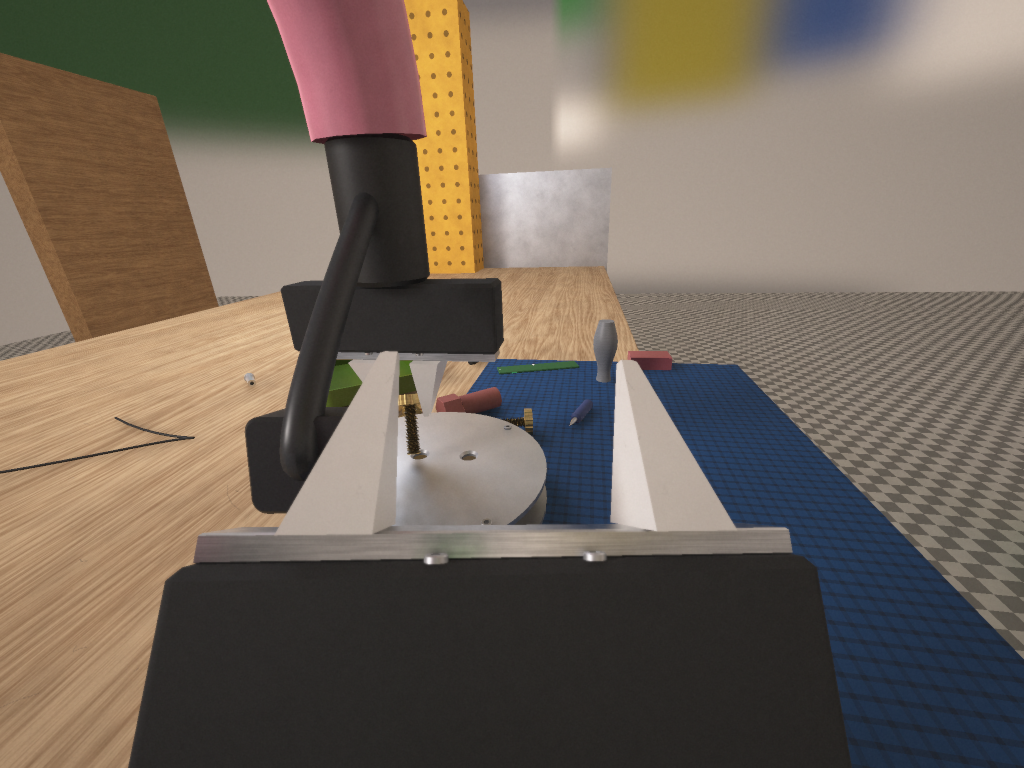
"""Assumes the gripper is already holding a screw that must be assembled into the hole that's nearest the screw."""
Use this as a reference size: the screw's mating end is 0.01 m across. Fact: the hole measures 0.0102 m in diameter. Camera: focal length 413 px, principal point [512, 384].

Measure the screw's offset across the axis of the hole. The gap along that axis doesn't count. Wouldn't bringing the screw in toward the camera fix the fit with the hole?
No
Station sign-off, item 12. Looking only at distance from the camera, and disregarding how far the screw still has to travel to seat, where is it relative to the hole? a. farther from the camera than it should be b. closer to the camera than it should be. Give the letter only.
b
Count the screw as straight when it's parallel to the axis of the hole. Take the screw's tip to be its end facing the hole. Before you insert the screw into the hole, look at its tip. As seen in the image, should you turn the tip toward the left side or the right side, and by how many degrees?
The right side, 3 degrees
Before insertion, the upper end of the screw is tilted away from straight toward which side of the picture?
Right
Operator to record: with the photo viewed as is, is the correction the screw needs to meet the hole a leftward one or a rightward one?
Rightward
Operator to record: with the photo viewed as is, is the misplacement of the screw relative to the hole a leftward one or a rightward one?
Leftward
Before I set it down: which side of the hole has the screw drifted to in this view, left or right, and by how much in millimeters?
Left, 4 millimeters
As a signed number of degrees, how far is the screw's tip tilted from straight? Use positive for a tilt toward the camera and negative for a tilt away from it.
+25°
